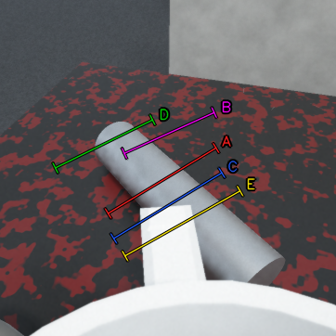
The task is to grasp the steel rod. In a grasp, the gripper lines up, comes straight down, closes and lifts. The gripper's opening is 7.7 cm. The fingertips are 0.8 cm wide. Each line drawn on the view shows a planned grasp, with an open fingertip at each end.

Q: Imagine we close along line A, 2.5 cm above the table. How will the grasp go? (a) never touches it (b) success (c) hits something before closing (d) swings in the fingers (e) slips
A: e
